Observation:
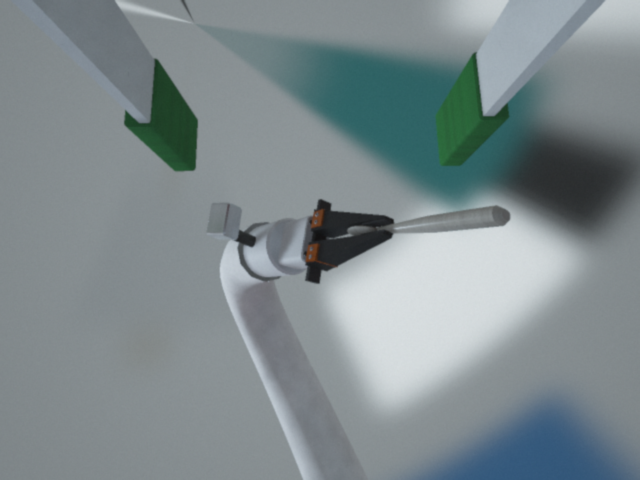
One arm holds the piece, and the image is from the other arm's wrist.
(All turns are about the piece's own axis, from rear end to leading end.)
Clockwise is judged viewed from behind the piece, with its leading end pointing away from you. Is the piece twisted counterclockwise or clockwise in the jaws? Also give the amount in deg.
counterclockwise, 5°

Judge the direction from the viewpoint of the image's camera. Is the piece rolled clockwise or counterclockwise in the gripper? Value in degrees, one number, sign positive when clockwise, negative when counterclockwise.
5

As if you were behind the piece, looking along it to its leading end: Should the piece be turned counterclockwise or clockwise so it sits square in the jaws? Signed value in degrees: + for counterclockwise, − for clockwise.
-5

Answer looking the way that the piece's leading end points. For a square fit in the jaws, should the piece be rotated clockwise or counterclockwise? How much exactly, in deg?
clockwise, 5°
